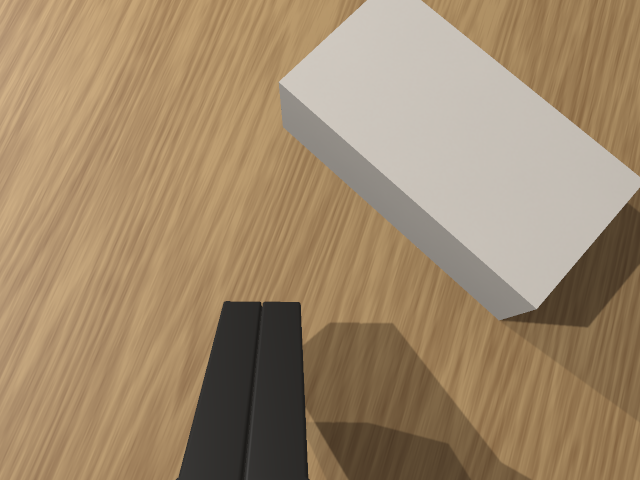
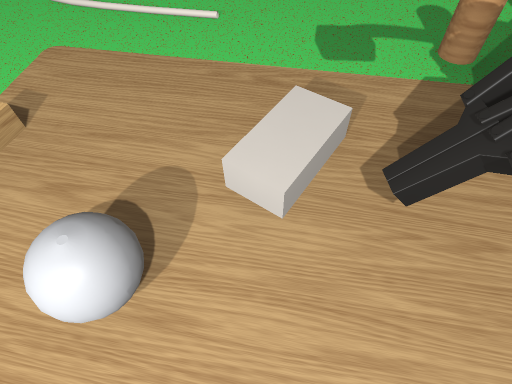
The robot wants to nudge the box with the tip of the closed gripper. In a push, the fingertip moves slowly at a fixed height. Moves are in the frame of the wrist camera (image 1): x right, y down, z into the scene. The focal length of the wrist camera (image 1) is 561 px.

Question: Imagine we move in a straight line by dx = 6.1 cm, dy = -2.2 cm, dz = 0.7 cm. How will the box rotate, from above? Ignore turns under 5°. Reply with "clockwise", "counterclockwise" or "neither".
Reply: counterclockwise
